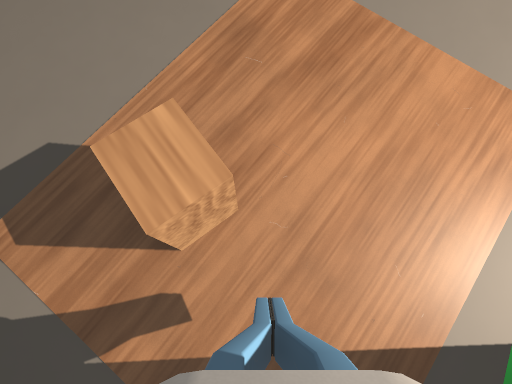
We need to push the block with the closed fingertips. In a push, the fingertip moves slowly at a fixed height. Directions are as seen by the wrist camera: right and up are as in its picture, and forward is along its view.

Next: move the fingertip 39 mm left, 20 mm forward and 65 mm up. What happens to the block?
It slides, and turns counterclockwise by about 20° (seen from above).
